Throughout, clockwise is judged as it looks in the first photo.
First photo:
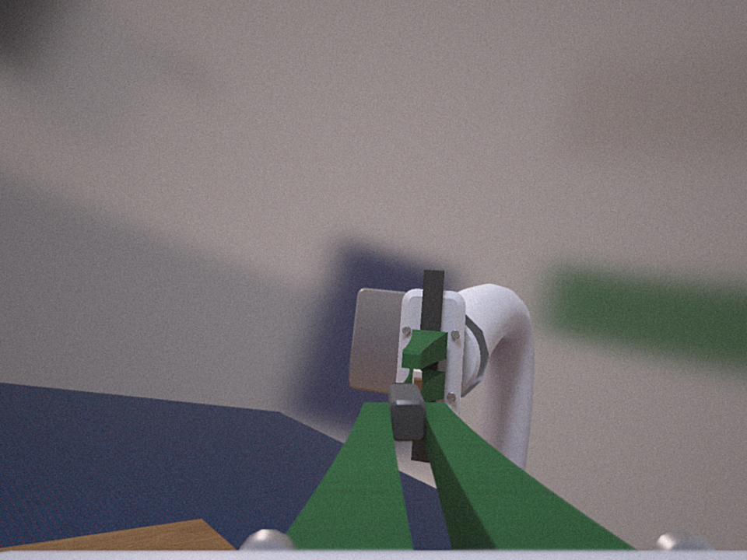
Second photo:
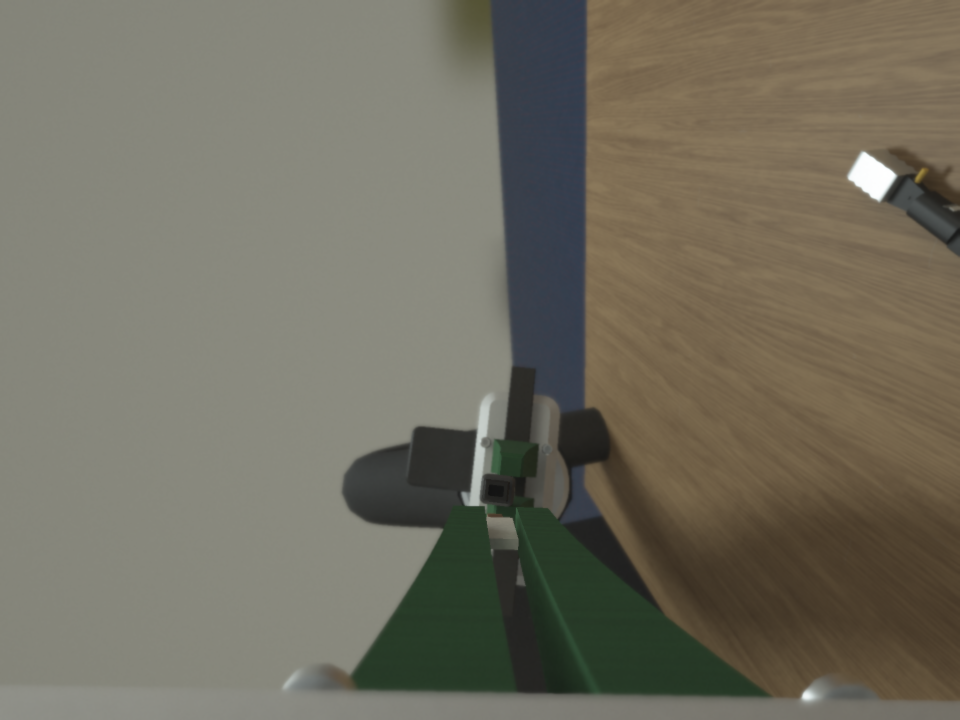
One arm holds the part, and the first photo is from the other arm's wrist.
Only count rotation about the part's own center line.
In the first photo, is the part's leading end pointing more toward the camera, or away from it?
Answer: Toward

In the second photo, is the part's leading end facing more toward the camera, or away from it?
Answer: Away
